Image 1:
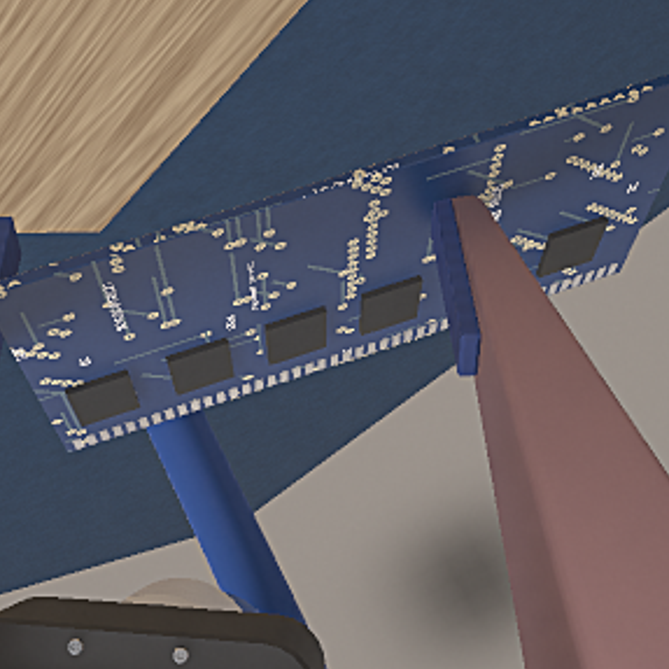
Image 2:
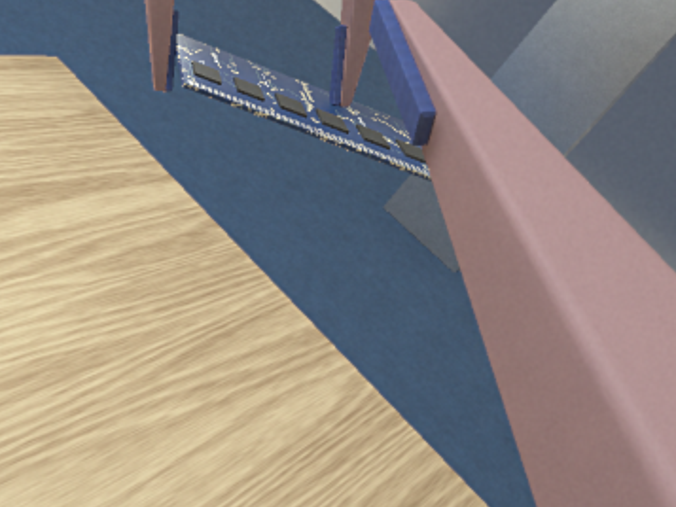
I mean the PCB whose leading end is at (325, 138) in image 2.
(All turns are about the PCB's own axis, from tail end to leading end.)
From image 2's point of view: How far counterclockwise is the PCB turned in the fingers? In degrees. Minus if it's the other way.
-16.6
